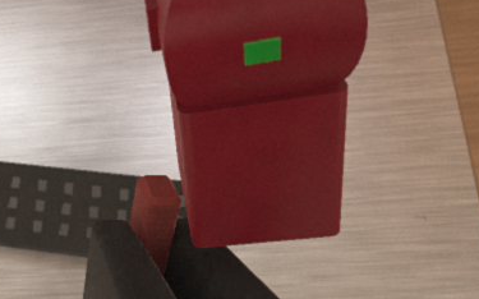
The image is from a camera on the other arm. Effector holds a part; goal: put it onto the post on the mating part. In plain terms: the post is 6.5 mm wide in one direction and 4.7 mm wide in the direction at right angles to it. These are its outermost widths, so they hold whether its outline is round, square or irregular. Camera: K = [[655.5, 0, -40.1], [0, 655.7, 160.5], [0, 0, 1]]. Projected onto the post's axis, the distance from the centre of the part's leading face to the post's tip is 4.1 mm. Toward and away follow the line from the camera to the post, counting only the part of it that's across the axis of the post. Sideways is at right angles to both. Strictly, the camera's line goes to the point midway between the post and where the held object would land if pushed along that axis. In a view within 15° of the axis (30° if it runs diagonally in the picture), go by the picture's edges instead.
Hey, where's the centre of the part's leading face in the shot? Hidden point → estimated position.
(250, 195)
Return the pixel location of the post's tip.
(159, 185)
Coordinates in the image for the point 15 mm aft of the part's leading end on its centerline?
(246, 88)
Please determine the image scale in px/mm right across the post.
7.9
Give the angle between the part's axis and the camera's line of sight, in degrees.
50
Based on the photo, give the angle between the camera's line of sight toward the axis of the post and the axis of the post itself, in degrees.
55
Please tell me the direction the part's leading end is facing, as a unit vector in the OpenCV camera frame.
[0.27, 0.80, 0.54]
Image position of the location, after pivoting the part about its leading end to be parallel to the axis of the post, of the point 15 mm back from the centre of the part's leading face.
(285, 83)
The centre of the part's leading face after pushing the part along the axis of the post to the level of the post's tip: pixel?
(242, 222)
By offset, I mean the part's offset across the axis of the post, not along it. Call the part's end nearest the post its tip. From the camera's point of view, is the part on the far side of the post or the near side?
The near side
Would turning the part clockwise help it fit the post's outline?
No.
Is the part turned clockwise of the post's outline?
Yes.
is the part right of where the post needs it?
yes
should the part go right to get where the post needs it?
no
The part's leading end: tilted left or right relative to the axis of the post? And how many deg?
14 deg right
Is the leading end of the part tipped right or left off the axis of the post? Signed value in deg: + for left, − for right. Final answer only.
-14
